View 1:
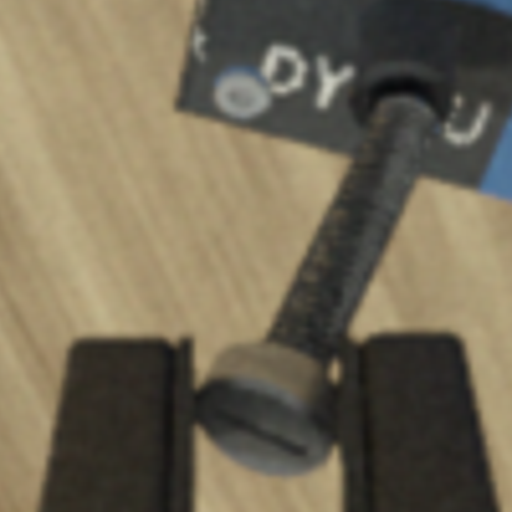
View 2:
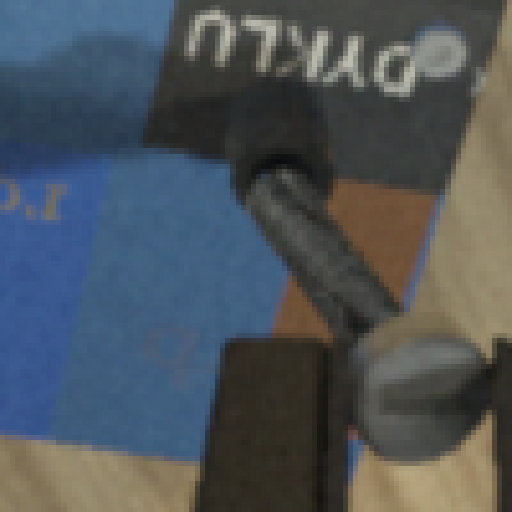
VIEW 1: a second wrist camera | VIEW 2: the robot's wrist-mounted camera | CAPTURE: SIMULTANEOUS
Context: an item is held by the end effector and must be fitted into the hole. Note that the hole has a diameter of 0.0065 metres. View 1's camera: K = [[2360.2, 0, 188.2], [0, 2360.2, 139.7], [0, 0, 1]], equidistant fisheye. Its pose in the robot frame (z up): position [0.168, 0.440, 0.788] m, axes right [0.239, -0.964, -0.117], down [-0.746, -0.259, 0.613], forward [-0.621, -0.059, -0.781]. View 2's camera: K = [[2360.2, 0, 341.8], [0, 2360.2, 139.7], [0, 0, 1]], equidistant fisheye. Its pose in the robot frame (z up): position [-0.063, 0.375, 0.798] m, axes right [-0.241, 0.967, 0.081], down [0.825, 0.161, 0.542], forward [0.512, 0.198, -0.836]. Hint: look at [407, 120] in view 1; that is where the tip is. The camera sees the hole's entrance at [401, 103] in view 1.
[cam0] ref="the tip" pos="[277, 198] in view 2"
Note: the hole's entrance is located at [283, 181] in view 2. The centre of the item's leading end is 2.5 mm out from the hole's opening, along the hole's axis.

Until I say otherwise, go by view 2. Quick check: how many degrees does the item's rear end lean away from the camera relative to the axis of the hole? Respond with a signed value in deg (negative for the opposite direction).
-6

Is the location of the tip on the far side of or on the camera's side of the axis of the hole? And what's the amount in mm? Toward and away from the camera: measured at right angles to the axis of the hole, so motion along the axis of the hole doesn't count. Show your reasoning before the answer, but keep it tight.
View 2: tip at [277, 198], hole at [283, 181]
View 1: tip at [407, 120], hole at [401, 103]
Let g be the gap along the axis, d the offset away from view 2's camera, and s the offset to the right in view 2
s ≈ -0.6 mm
In view 2 it looks 1.4 mm out along the axis: 0.56 g + 0.83 d = 1.4
In view 1 it looks 1.4 mm out along the axis: 0.6 g - 0.8 d + 0.06 s = 1.4
Solving: g = 2.4 mm, d = 0.0 mm
Final answer: 0.0 mm

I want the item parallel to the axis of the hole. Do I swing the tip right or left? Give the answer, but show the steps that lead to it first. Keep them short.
Tip at [277, 198]
30 mm back along its center line: [400, 366]
If it were straight, that would be at [300, 417]
The difference has a component of 104.7 px right
At about 12.99 px/mm, that's 104.7 / 12.99 = 8.1 mm
Its rear end leans asin(8.1 / 30) = 16° that way, so its tip points left
Final answer: Right

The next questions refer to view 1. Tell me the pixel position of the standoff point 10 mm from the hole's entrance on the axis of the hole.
[396, 175]

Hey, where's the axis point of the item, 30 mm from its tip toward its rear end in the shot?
[286, 376]

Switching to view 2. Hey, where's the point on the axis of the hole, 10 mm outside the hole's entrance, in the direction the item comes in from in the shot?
[290, 247]

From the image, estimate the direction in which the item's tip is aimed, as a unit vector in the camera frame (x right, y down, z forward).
[-0.34, -0.41, 0.85]

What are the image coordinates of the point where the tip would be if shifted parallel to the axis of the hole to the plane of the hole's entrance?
[276, 183]

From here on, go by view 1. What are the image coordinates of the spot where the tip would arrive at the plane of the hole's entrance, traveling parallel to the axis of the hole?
[409, 103]
